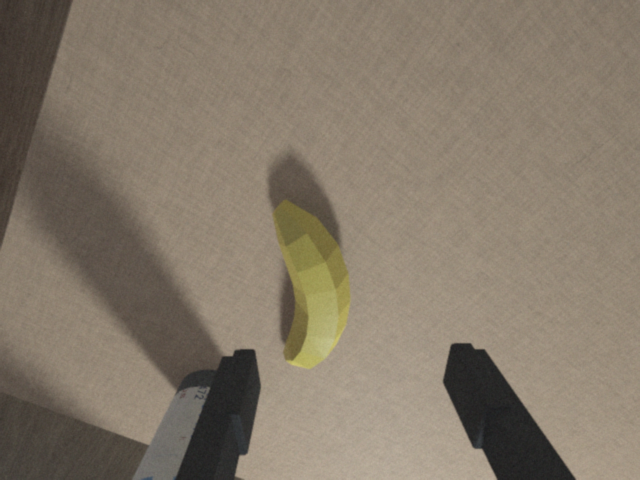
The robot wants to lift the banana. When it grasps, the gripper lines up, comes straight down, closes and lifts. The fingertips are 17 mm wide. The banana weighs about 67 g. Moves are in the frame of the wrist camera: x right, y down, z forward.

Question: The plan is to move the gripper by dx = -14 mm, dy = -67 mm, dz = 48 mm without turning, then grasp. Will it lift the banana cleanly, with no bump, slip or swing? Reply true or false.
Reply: false

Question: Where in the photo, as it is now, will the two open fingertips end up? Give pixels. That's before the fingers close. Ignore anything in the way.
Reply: (252, 200) and (379, 197)
